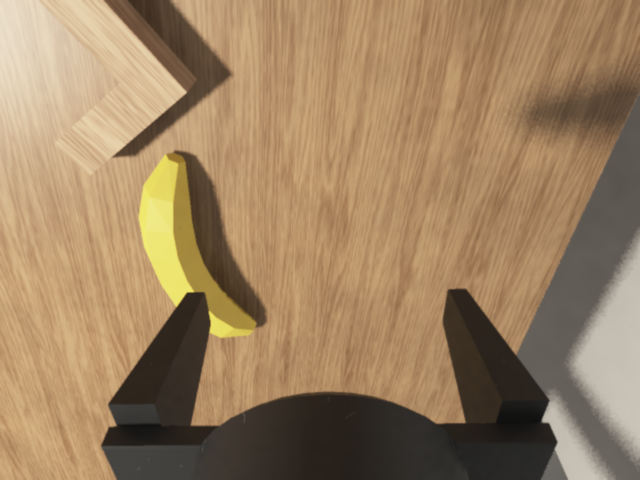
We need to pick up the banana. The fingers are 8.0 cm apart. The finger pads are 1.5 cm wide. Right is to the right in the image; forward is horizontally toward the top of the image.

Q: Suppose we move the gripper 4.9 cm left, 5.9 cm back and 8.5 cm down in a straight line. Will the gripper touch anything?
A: No
